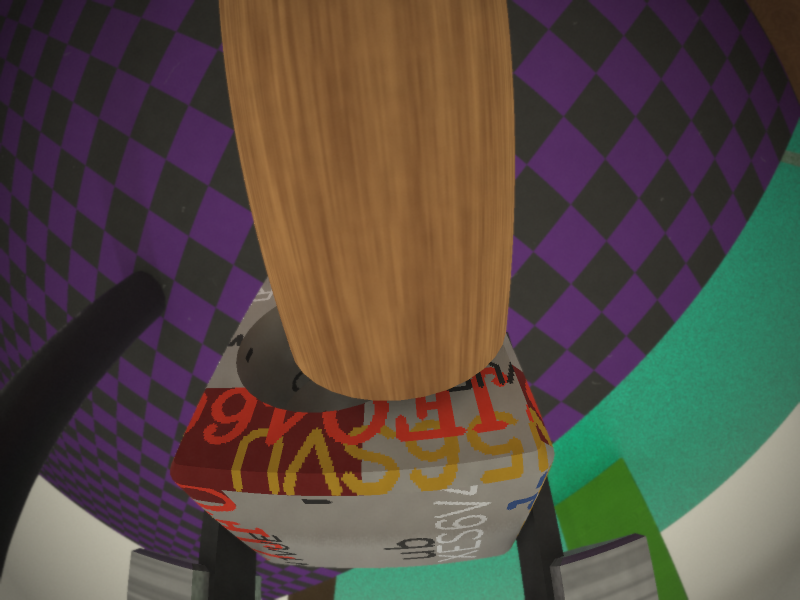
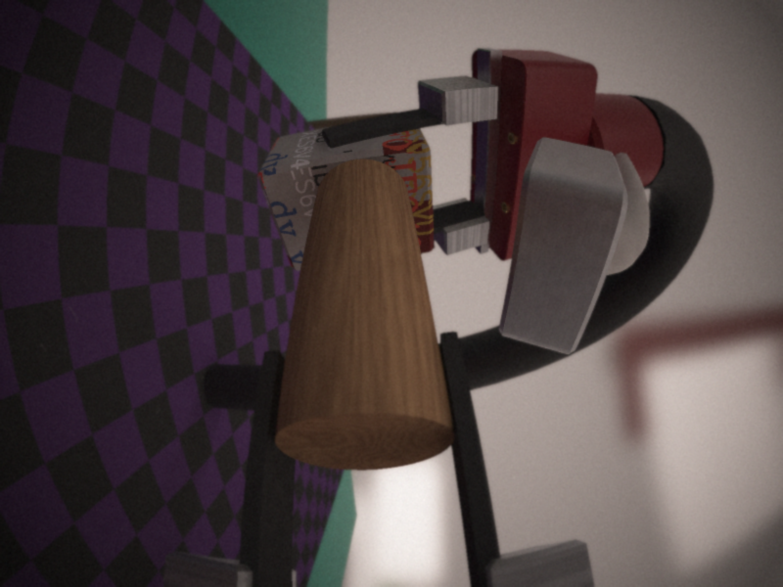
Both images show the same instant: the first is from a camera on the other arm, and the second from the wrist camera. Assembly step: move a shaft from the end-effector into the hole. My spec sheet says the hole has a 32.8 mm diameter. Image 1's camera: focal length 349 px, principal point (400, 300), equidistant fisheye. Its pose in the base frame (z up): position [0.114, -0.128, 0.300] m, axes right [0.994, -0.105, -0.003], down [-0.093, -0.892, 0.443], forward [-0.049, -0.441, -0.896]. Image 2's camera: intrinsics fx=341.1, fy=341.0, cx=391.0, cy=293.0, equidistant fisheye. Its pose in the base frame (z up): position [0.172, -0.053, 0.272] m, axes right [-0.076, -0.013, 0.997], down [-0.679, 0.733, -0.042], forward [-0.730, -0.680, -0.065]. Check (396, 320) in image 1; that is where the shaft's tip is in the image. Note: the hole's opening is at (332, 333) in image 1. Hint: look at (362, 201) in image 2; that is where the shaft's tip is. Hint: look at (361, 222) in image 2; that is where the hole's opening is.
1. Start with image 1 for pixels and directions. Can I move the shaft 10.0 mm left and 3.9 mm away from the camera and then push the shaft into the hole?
Yes. It's already straight, so go ahead.
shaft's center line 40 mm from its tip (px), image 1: (364, 24)
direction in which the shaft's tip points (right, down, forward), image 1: [0.09, 0.86, 0.51]
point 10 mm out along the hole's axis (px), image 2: (361, 238)
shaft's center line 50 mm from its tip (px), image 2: (362, 311)
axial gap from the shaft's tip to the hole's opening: 2.7 mm
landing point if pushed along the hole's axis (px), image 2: (362, 197)
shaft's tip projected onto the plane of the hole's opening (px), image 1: (398, 334)
